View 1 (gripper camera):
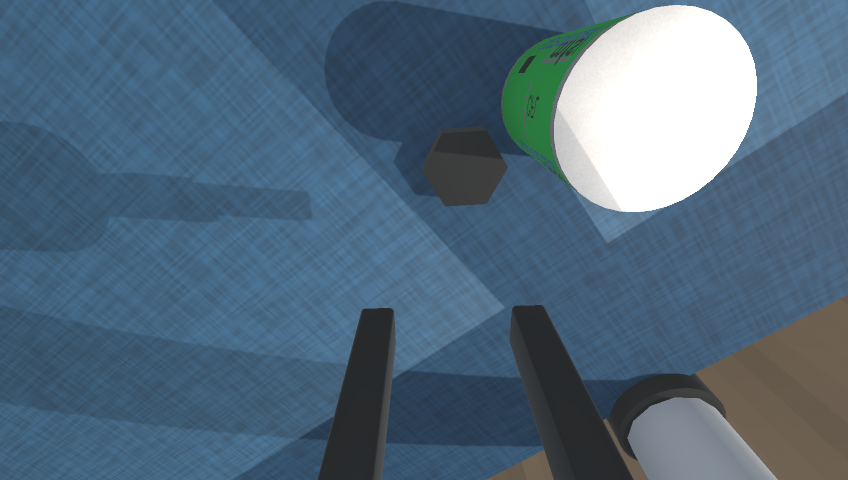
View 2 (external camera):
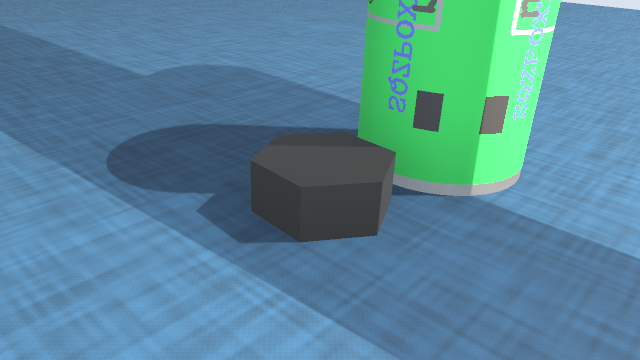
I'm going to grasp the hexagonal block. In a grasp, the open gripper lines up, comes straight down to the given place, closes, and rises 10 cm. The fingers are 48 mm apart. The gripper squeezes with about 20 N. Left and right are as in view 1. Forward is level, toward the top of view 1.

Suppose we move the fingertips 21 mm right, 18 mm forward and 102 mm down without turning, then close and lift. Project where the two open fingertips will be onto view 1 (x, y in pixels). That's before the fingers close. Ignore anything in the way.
[437, 209] and [512, 207]

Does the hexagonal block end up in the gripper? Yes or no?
No

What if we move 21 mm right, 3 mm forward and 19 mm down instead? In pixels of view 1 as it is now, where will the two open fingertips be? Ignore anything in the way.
[443, 297] and [548, 295]

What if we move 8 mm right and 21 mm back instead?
[414, 365] and [524, 363]

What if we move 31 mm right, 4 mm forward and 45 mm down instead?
[460, 269] and [552, 267]

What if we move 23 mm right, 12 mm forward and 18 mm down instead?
[448, 279] and [555, 277]
